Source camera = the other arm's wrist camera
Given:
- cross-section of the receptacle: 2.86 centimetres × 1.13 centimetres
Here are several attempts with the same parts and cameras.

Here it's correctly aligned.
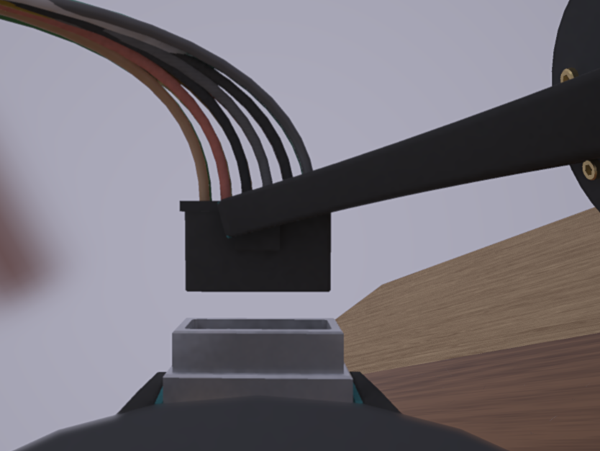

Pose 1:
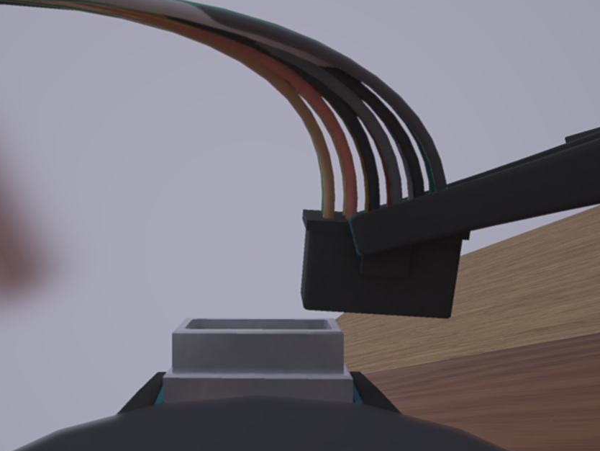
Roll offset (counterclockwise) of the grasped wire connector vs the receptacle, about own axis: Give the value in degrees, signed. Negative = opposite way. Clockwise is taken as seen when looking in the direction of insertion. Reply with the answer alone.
1
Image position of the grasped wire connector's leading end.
[372, 305]
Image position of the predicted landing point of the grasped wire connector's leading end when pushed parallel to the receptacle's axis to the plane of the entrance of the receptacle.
[372, 325]
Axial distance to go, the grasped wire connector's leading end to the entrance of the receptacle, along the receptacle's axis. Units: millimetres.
4 mm

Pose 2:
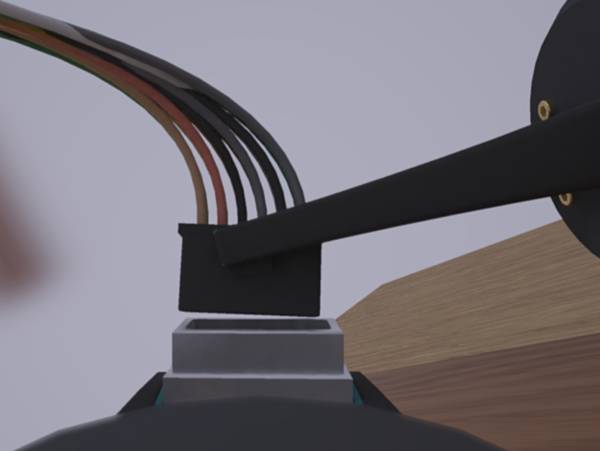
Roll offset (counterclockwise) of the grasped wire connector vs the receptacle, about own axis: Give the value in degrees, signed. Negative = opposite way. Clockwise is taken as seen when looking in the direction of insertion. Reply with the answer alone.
1
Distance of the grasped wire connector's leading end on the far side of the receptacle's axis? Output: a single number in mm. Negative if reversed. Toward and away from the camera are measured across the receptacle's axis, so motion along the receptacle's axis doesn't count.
2
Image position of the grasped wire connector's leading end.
[249, 314]
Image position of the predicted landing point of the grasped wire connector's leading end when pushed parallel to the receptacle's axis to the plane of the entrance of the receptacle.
[249, 322]
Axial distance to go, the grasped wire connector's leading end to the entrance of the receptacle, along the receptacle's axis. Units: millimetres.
2 mm

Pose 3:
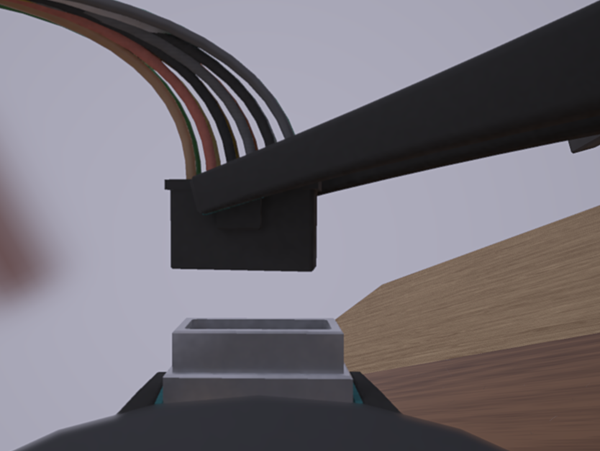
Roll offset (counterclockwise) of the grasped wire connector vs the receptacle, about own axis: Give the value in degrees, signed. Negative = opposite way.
-8
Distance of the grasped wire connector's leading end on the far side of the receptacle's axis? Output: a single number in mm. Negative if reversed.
0
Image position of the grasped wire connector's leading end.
[244, 268]
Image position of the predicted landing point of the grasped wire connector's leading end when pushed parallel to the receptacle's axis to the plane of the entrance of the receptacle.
[245, 323]
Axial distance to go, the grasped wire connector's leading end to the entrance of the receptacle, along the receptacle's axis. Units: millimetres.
11 mm

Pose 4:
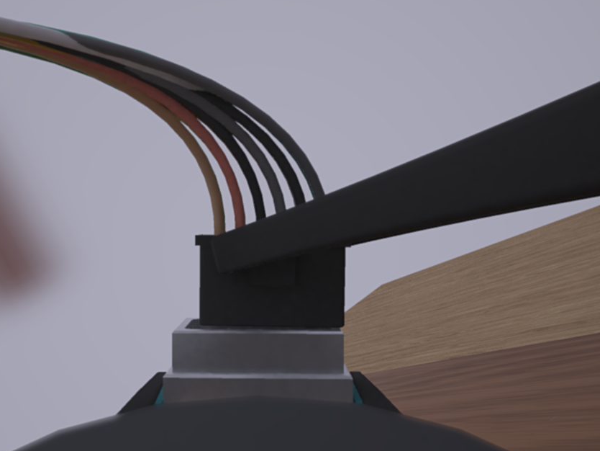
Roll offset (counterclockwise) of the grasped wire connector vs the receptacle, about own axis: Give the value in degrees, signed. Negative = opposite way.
1
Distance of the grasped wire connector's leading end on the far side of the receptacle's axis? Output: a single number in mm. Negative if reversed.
0
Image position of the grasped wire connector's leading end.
[271, 322]
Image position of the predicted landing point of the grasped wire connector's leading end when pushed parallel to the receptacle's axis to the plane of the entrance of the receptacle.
[271, 323]
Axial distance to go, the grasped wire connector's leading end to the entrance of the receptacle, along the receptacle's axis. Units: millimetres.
0 mm

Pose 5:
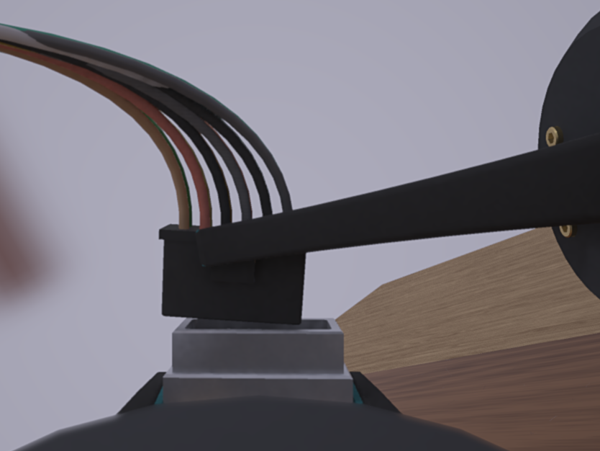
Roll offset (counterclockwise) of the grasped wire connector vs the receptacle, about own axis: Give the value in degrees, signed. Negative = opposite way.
0
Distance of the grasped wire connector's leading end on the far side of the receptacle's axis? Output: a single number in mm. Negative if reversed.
4
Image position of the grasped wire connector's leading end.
[232, 314]
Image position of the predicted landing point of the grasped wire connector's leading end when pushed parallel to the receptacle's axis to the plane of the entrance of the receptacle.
[232, 321]
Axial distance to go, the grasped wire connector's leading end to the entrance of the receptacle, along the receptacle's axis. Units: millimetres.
1 mm

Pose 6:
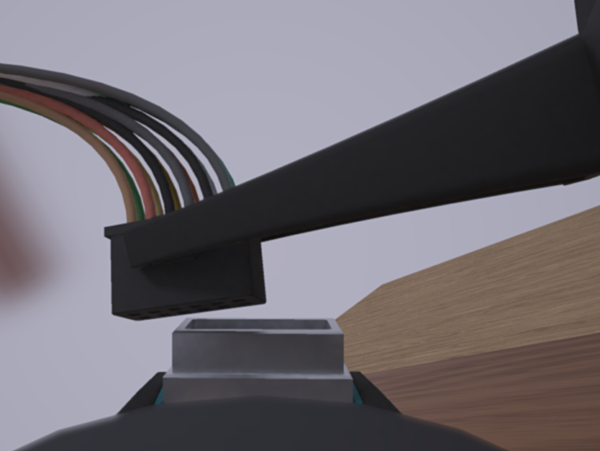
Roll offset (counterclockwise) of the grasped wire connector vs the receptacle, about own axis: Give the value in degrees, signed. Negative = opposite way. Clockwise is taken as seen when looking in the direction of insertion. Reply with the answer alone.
-13
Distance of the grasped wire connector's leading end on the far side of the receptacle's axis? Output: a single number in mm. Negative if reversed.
-5
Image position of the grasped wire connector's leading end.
[189, 309]
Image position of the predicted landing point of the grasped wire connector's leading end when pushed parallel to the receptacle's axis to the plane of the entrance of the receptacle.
[190, 329]
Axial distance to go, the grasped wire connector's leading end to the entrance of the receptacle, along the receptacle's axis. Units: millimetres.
4 mm

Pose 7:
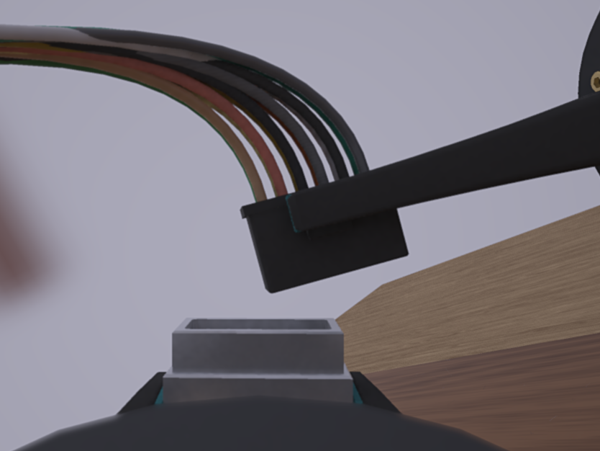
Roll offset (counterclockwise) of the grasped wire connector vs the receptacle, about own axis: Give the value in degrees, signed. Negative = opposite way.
6
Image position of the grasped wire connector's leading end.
[335, 273]
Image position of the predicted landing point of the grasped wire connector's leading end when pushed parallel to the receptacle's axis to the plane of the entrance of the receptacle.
[334, 324]
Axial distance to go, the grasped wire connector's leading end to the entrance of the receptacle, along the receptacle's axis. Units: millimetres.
10 mm
